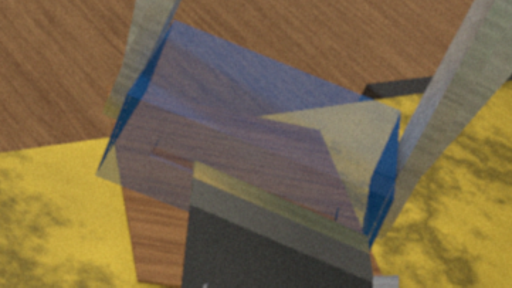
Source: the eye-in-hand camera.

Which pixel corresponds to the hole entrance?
(244, 187)
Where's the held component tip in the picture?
(282, 200)
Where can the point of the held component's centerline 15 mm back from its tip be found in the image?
(284, 270)
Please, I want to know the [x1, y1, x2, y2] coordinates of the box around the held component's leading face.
[198, 162, 363, 236]
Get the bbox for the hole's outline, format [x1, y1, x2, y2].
[151, 148, 336, 226]
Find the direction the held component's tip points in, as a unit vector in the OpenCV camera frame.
[-0.12, -0.30, 0.95]
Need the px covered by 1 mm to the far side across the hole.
7.0
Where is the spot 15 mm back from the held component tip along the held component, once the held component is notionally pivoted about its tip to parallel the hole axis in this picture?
(265, 264)
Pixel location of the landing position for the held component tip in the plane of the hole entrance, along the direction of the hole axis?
(284, 192)
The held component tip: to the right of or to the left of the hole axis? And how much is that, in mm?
right, 5.1 mm
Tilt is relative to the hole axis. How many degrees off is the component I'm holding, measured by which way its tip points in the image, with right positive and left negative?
-9°
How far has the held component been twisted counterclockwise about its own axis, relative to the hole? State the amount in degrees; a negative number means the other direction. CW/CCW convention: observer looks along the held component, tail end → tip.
-7
